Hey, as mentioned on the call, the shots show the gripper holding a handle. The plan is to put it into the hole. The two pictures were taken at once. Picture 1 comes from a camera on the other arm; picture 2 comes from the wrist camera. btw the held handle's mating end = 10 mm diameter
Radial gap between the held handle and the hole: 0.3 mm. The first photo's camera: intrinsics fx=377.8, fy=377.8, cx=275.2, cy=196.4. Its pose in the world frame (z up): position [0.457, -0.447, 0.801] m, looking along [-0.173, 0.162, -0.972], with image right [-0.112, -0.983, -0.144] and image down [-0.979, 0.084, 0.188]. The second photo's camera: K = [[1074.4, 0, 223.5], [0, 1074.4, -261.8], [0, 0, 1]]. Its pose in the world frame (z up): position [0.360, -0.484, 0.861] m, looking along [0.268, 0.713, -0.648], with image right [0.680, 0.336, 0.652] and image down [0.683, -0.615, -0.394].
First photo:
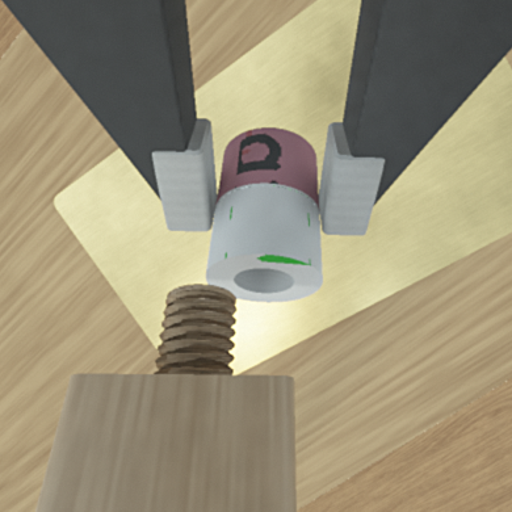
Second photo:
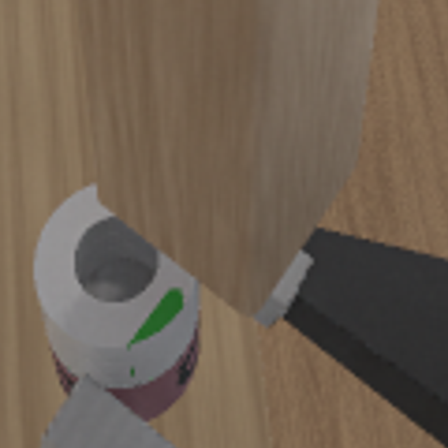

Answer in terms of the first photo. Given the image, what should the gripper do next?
Swing the handle's back end 2° to the left, pivoting on its tip. Shift the handle 9.3 mm to the right and 10.3 mm away from the viewer. Then push it straight in.
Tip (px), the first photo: [202, 297]
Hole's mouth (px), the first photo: [264, 281]
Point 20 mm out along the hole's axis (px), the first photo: [257, 412]
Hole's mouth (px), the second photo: [116, 258]
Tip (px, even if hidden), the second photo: [228, 220]
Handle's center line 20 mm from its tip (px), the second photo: [229, 144]
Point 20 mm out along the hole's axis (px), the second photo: [107, 180]
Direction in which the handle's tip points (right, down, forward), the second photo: [0.00, 0.72, 0.69]
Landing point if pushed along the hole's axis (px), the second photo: [227, 248]
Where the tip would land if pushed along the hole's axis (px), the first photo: [209, 249]
